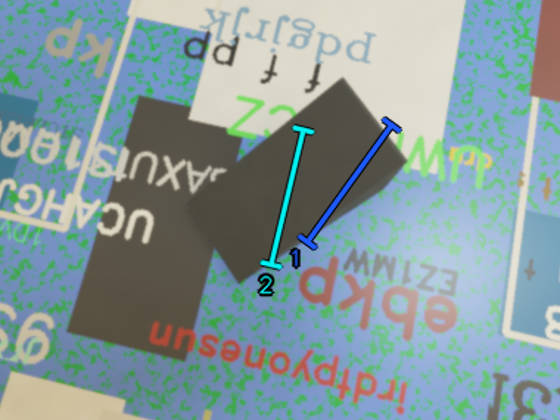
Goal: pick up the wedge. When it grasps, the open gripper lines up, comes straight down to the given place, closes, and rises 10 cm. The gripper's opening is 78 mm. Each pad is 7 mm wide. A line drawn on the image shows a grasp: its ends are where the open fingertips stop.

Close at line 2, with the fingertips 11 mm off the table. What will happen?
A finger hits the wedge on the way in.
